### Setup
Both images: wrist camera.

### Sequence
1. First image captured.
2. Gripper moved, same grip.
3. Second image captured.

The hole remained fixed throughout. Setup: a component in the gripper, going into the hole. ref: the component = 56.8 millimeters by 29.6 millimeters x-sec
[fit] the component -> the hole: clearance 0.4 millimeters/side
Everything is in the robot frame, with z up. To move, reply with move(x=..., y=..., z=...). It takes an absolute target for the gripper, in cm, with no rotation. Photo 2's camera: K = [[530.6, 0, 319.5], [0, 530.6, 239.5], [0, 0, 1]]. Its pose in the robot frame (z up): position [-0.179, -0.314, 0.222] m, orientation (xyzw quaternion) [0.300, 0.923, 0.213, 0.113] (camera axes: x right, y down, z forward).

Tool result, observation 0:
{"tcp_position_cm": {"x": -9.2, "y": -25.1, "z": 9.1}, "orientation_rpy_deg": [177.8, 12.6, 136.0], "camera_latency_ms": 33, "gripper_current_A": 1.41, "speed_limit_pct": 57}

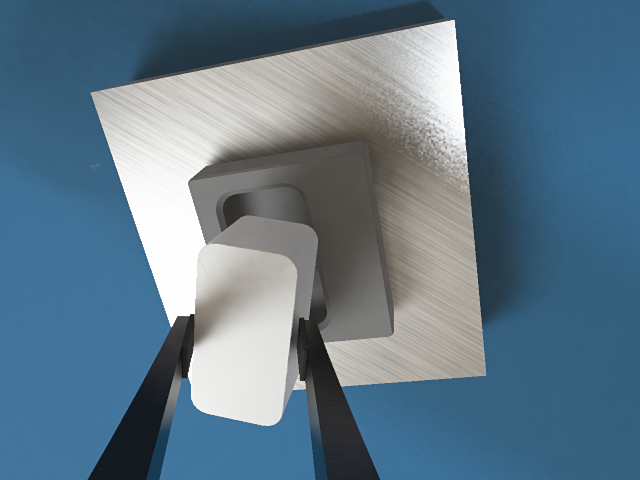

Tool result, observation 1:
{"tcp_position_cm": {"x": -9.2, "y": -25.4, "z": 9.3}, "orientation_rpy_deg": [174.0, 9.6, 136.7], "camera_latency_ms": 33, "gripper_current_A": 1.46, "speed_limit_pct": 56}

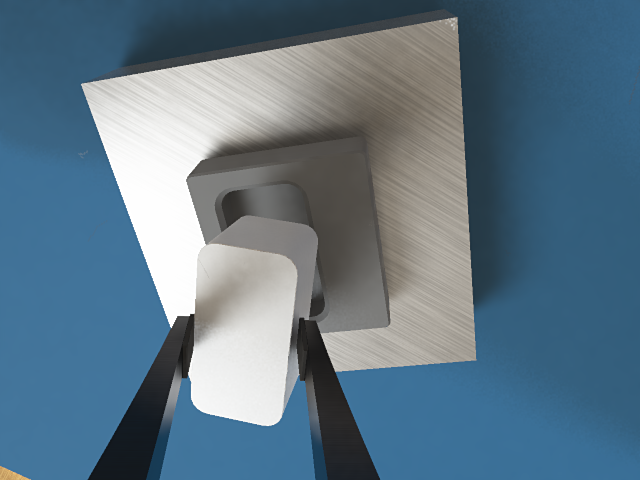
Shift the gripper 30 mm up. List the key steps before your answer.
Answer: Now at {"x": -9.2, "y": -25.4, "z": 9.3}
Move by {"x": 0.0, "y": 0.0, "z": 3.0}
x: -9.2 + 0.0 = -9.2
y: -25.4 + 0.0 = -25.4
z: 9.3 + 3.0 = 12.3
Final answer: move(x=-9.2, y=-25.4, z=12.3)
